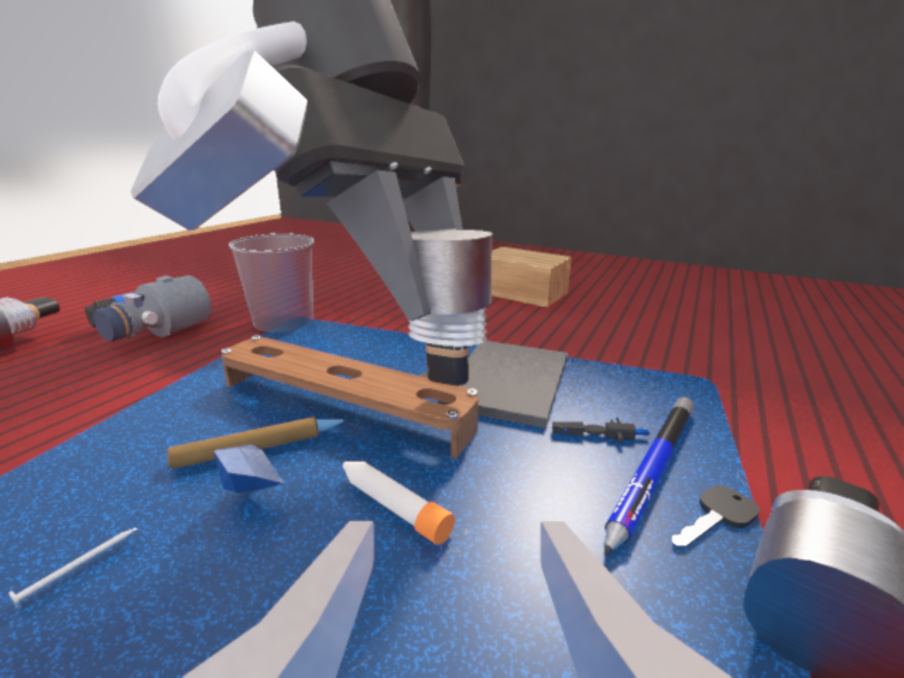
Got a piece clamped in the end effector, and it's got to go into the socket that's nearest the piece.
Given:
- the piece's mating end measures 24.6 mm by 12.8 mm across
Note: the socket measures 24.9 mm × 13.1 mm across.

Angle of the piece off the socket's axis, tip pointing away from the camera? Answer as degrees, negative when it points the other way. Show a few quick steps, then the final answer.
If it were straight, the piece would be seen about 62° from end-on
It's seen about 67° from end-on
Its rear end leans 67 - 62 = 5° away from the camera, so its tip points toward the camera
So: -5
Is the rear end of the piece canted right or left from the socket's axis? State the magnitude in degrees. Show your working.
Tip at (447, 379)
50 mm back along its center line: (445, 293)
If it were straight, that would be at (448, 295)
The difference has a component of 2.5 px left
At about 1.9 px/mm, that's 2.5 / 1.9 = 1.3 mm
Its rear end leans asin(1.3 / 50) = 1° that way, so its tip points right
So: left, 1 degree
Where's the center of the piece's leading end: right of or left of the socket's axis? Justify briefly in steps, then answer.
Tip at (447, 379), socket at (435, 396)
Gap along the axis ≈ 12.0 mm
Pushed straight in, it lands at (447, 398)
Its miss has a component of 11.8 px right
Scale that way ≈ 1.74 px/mm
Offset = 11.8 / 1.74 = 6.8 mm
So: right
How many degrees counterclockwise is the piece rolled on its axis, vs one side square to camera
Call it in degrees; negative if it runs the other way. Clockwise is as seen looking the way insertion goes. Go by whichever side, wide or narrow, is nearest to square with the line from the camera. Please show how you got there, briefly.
Across its tip, its midline runs from (430, 376) to (466, 383)
Square to the camera, that would run from (427, 380) to (468, 379)
So it's rolled about 28° clockwise
So: -28
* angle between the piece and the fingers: 26 degrees
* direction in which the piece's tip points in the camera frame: [0.01, 0.95, 0.32]
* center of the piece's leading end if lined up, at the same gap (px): (435, 377)
